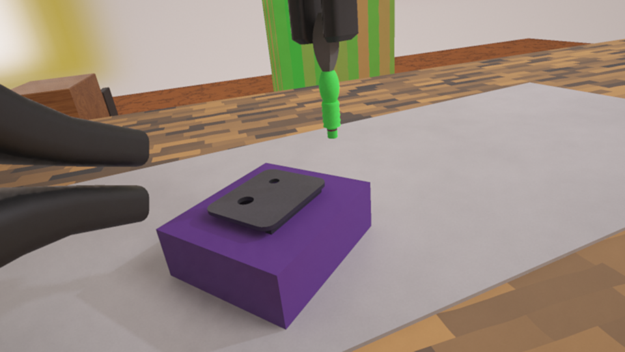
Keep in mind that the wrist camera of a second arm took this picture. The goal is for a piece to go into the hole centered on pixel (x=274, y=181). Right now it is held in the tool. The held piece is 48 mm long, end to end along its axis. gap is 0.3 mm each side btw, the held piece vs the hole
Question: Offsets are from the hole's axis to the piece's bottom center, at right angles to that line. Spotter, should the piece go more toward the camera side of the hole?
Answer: No

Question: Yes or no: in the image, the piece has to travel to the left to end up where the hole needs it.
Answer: Yes

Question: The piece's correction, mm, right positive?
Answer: -27.4 mm

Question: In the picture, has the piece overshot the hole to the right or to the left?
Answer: It has overshot to the right.
